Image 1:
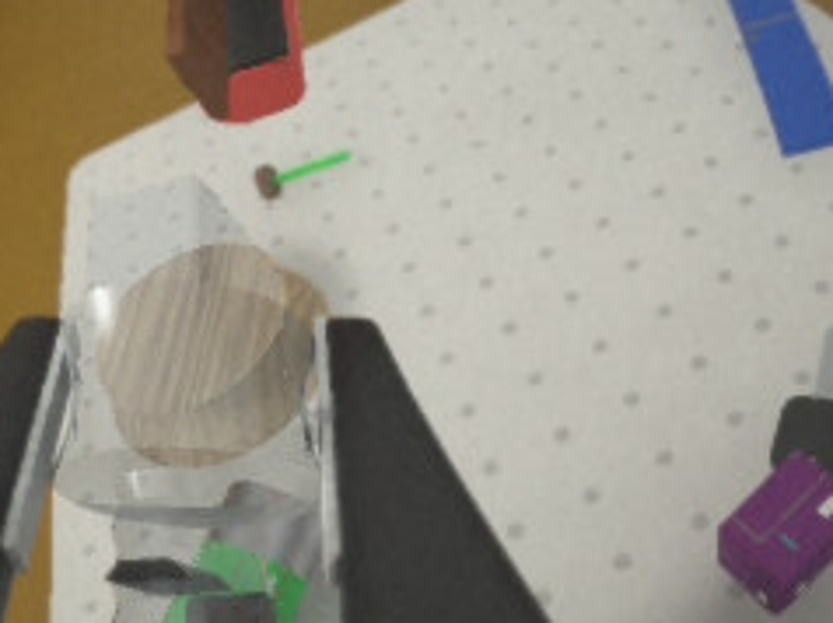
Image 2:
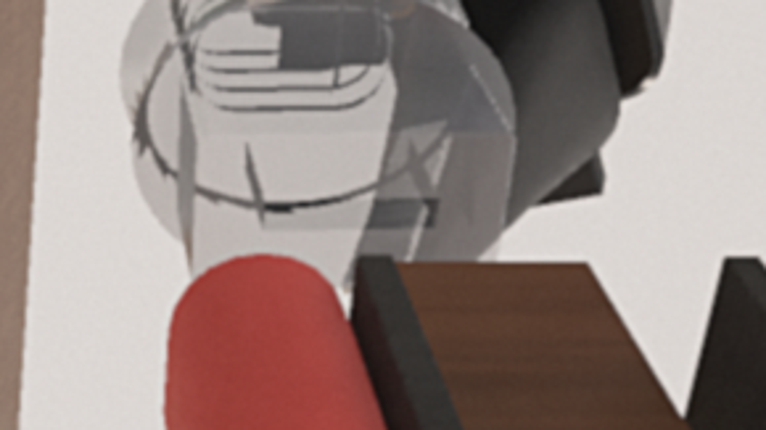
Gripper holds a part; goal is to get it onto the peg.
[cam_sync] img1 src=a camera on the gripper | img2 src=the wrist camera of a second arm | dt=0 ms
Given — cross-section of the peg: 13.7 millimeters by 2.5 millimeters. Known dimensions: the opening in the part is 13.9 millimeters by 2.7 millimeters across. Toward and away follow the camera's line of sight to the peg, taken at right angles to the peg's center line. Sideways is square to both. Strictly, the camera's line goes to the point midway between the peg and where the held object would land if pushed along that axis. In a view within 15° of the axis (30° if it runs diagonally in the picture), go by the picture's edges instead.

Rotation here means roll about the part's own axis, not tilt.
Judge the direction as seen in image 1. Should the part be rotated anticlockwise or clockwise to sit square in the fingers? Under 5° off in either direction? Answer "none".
clockwise
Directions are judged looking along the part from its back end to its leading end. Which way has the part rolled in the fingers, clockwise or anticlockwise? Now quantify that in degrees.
21° anticlockwise
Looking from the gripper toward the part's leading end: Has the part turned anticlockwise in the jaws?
yes
